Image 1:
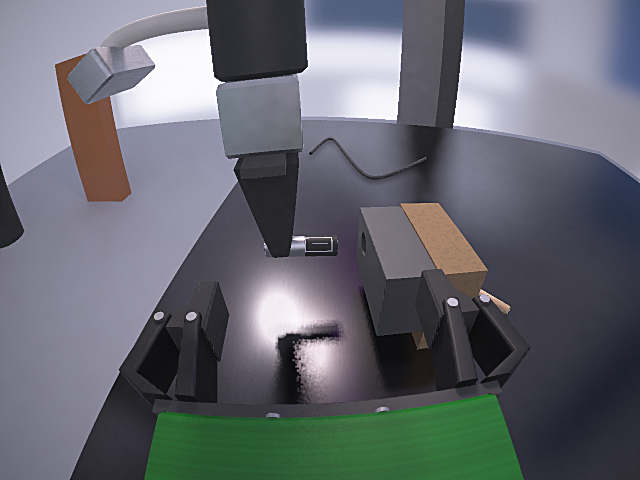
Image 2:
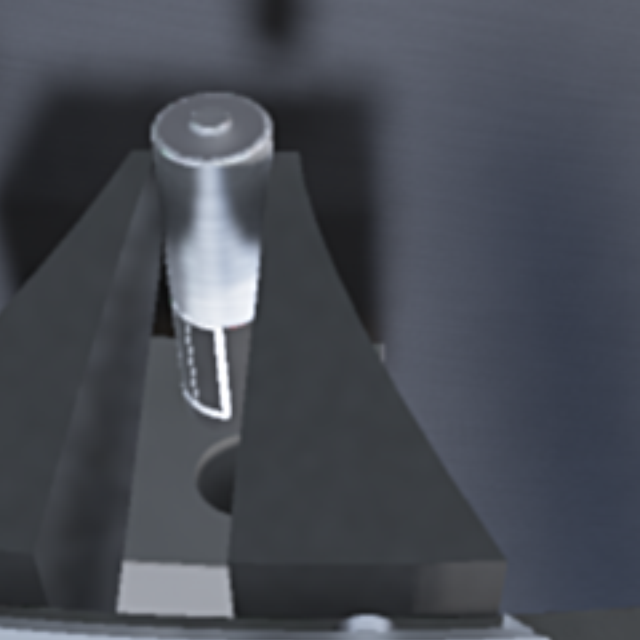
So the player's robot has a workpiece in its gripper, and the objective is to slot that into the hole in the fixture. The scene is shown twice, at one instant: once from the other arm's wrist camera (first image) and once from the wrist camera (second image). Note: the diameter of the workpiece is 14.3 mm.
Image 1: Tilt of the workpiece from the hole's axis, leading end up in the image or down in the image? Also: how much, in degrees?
1° down

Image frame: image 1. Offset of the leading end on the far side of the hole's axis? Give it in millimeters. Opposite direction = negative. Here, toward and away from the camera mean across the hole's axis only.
-1

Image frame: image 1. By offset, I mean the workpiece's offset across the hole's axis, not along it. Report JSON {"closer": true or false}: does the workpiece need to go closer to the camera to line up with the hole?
{"closer": false}

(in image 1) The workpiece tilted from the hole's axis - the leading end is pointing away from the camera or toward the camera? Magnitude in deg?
1° away
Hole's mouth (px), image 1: (363, 244)
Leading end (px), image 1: (336, 245)
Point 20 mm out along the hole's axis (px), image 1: (336, 245)
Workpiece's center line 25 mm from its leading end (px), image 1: (301, 246)
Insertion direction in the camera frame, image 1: [1.00, -0.05, 0.06]
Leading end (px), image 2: (234, 396)
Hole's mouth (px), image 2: (248, 475)
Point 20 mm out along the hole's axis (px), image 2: (242, 391)
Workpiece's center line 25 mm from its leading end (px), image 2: (223, 275)
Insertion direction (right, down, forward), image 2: [0.00, 0.86, 0.51]
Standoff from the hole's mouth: 20 mm
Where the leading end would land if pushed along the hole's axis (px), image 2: (241, 477)
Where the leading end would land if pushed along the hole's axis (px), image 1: (364, 244)
